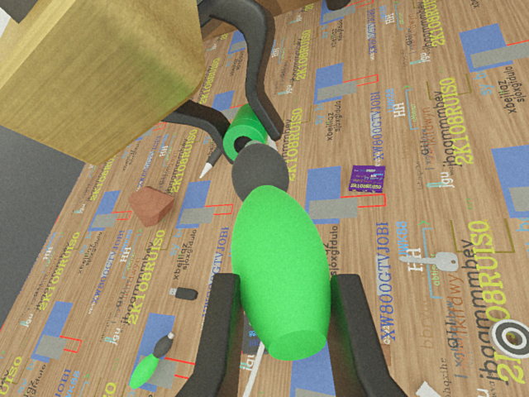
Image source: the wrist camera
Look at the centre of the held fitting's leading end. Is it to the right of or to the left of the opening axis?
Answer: right
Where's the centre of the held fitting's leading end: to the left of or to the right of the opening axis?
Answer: right
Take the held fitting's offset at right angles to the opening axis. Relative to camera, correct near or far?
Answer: Far
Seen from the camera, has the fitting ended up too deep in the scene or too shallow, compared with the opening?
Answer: Too shallow
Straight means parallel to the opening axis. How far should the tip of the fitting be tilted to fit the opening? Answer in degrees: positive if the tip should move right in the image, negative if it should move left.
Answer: +12.4°
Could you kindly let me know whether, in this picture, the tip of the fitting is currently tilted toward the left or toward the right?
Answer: The tip is tilted toward the left.
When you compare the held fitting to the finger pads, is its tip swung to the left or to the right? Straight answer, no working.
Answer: left
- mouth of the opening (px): (244, 145)
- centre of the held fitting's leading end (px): (254, 149)
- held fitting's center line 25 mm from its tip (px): (262, 186)
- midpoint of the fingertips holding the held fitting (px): (284, 294)
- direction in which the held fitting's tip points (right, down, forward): [-0.13, -0.58, 0.80]
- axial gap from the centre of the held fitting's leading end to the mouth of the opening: 4.2 mm
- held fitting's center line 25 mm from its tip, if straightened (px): (243, 185)
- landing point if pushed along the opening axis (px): (255, 144)
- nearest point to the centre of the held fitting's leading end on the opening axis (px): (242, 150)
